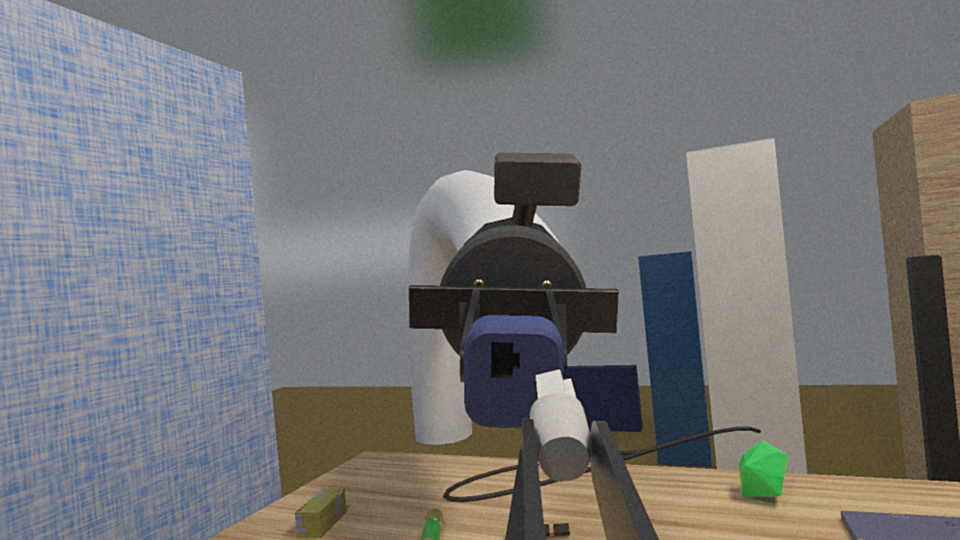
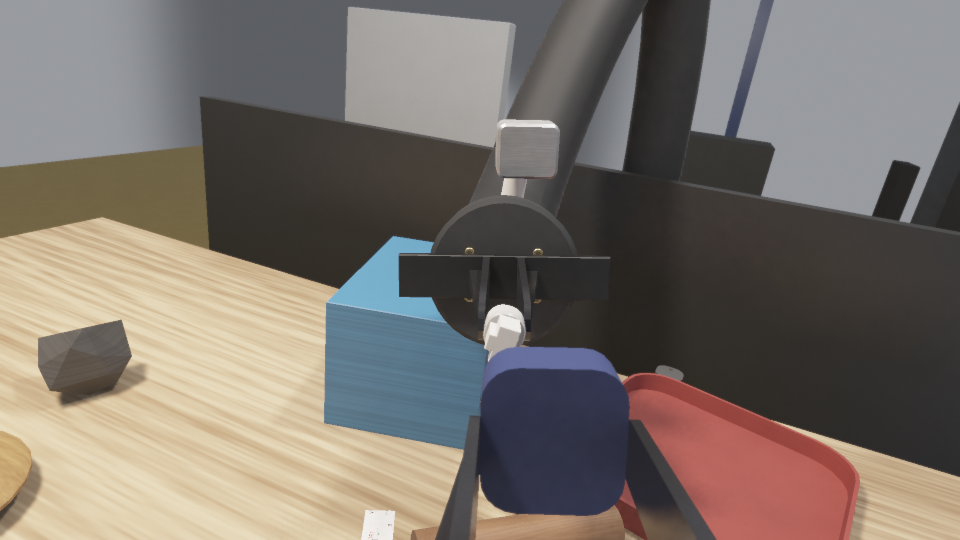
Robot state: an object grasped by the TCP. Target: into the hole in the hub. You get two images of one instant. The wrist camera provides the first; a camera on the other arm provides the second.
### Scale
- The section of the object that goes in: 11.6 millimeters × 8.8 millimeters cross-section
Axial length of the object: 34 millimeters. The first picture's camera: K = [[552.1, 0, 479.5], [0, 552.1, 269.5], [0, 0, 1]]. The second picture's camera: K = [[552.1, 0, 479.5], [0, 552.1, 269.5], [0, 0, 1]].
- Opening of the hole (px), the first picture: (501, 360)
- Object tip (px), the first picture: (553, 391)
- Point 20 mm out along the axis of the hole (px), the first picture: (500, 383)
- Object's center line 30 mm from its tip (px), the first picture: (562, 449)
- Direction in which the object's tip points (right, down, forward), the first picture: [0.06, -0.22, 0.97]
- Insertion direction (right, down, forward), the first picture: [0.05, -0.18, 0.98]
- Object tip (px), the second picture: (504, 347)
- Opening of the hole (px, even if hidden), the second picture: (563, 387)
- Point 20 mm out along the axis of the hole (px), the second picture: (555, 359)
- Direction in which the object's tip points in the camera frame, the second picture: [-0.04, 0.14, -0.99]
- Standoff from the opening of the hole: 27.0 mm
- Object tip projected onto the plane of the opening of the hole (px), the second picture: (505, 381)
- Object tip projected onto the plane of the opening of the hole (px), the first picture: (546, 358)
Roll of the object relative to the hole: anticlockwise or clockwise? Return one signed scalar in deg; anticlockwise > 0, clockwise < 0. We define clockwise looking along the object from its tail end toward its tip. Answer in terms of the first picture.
17
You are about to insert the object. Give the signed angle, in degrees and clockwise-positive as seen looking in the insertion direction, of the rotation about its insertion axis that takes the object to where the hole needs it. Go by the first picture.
+17°
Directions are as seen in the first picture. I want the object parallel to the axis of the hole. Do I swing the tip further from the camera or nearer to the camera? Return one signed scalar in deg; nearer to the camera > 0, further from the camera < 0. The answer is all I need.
-2
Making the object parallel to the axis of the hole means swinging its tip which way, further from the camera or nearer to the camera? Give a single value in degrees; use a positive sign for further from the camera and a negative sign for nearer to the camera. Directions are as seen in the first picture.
2
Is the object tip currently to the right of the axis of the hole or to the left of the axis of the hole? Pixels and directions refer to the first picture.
Right
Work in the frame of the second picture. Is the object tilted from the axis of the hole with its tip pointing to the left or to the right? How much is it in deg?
0°
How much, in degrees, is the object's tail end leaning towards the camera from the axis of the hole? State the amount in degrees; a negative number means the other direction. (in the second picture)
-2
